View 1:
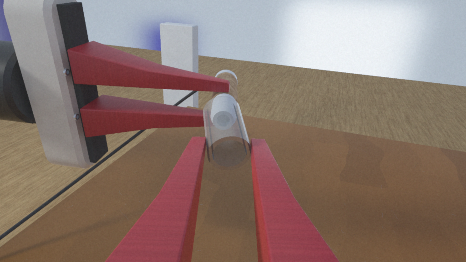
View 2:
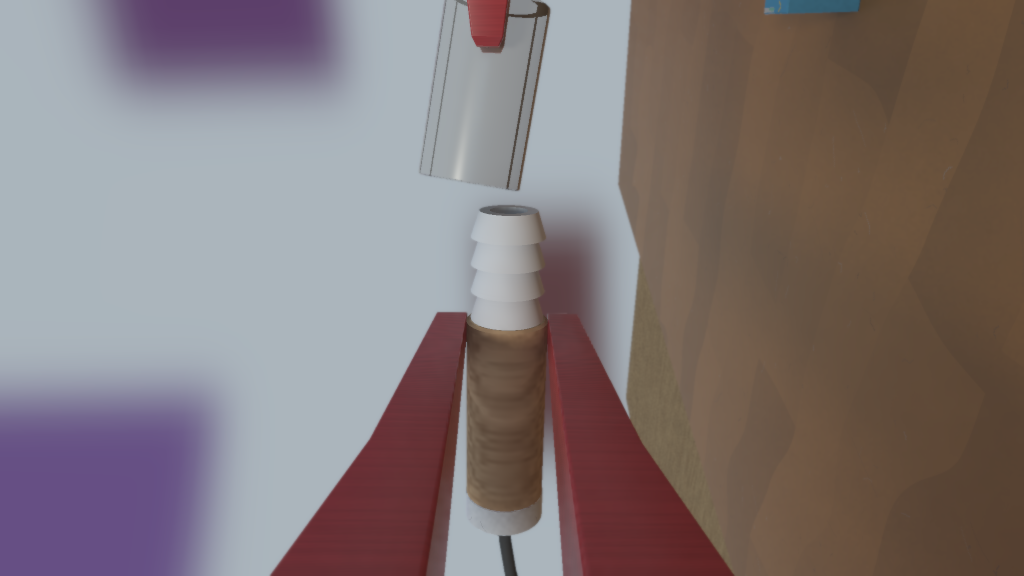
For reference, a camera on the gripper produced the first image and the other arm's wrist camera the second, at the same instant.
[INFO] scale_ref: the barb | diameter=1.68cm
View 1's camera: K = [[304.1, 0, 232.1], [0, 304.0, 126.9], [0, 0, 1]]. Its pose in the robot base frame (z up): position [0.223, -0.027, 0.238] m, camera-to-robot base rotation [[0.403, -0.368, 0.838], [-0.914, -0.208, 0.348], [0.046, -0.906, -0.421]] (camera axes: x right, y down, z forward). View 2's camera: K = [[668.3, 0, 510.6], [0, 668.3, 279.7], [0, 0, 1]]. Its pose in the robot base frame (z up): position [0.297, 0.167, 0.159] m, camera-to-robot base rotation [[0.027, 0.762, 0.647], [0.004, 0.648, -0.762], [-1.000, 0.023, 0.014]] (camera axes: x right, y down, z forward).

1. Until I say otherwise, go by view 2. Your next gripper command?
Swing the held tubing's rear end 9° left and 8° towards the camera, pivoting on its leading end. Shift the held tubing 8.7 mm right and 0.7 mm away from the camera. Then guide it straight on.
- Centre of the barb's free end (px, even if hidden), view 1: [223, 120]
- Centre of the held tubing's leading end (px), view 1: [221, 111]
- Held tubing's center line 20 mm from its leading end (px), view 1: [225, 132]
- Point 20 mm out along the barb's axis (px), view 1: [222, 136]
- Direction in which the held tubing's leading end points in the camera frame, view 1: [-0.13, -0.59, 0.80]
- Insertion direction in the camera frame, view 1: [0.00, -0.46, 0.89]
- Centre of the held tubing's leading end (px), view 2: [469, 182]
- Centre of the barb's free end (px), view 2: [508, 210]
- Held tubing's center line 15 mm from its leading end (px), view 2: [480, 112]
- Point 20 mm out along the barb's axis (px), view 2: [510, 116]
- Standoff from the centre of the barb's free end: 6.1 mm
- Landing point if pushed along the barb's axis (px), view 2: [469, 210]
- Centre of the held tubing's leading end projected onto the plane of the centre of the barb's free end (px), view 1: [221, 107]
